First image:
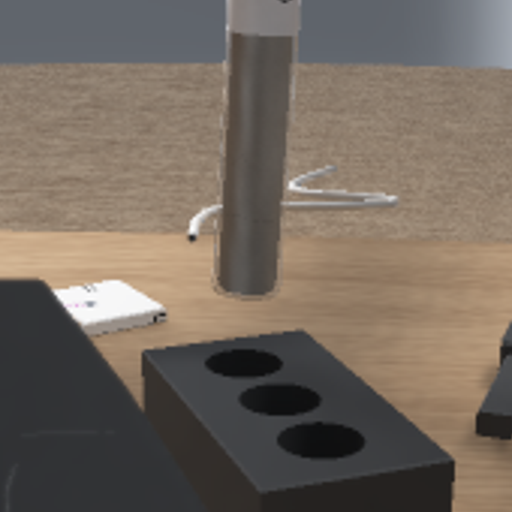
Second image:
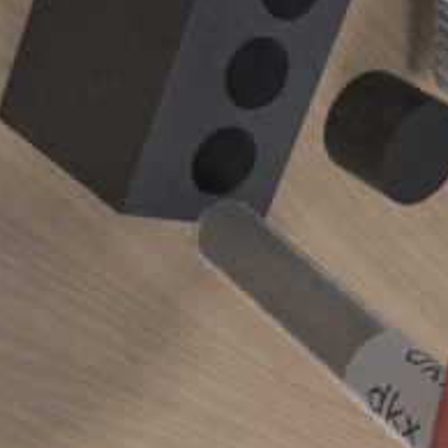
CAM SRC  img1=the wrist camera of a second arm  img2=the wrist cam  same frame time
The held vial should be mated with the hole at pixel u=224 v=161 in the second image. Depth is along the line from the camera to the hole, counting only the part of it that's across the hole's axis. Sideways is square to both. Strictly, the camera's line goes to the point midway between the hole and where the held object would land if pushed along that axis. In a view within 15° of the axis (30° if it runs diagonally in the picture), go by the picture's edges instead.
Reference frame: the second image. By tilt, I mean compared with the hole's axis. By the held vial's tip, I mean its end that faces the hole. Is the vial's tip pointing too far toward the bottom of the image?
No
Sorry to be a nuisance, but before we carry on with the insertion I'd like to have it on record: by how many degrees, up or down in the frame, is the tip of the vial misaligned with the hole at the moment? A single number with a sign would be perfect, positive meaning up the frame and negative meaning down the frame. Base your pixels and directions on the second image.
+3°
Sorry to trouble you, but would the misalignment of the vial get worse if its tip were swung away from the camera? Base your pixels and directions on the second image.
Yes
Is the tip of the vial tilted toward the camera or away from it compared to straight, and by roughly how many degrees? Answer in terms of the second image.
Away from the camera, 4°
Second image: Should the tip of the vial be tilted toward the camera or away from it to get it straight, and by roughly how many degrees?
Toward the camera, 4°
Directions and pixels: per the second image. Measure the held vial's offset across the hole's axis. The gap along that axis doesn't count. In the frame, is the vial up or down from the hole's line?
It's down from the line in the frame.
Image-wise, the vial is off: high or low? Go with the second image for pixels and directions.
Low
